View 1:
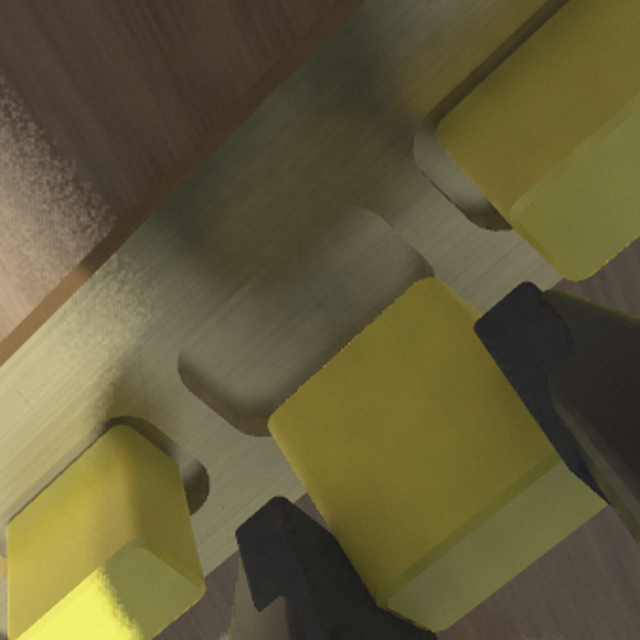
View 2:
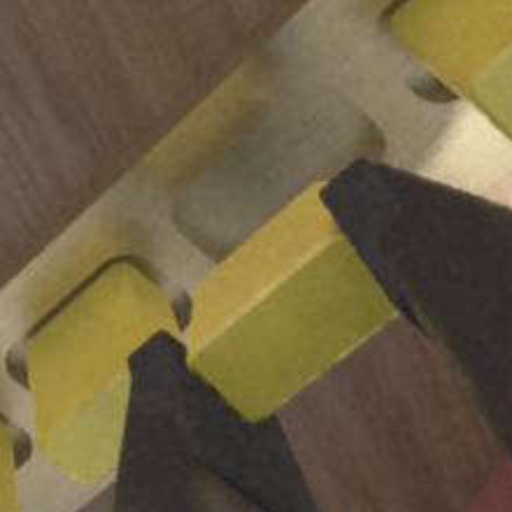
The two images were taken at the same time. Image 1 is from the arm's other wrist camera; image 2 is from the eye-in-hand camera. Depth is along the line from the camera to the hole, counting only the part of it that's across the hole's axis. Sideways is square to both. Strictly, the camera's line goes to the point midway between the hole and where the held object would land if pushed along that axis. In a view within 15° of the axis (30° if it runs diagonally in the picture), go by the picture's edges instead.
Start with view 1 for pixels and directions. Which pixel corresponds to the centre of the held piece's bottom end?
x=370, y=368

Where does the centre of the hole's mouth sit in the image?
x=304, y=327

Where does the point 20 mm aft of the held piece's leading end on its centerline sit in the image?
x=484, y=523

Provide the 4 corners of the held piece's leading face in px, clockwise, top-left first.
x=266, y=418, x=423, y=274, x=475, y=316, x=321, y=452

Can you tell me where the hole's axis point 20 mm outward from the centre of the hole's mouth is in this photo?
x=349, y=427

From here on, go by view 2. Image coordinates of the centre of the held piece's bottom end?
x=284, y=264

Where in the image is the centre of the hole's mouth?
x=277, y=182

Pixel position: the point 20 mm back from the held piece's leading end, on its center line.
x=291, y=323

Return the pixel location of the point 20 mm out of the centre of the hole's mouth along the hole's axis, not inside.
x=327, y=261

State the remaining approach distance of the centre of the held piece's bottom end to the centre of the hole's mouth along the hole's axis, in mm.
14.8 mm

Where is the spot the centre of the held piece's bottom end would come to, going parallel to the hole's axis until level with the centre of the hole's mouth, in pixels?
x=252, y=205

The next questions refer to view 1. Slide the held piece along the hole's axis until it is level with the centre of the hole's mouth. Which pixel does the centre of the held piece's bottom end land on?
x=334, y=298

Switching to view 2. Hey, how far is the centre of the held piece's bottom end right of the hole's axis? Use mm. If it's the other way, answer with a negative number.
-4.0

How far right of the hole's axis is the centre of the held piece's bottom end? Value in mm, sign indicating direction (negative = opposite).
-4.0

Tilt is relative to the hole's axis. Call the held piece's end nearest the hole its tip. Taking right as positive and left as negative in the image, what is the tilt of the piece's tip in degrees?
5.7°

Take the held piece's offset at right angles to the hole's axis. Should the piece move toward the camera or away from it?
toward

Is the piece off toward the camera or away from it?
away

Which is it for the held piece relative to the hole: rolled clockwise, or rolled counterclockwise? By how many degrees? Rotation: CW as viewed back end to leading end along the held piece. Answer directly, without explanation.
counterclockwise, 0.8°

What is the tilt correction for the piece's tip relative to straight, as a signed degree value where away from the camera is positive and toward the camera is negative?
-18.5°

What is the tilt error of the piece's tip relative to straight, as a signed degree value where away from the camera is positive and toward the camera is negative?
+18.5°

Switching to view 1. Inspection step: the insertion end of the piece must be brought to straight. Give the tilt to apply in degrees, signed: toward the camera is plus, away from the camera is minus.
-17.9°

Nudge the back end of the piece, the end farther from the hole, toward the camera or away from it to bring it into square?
Toward the camera

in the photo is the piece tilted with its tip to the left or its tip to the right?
left
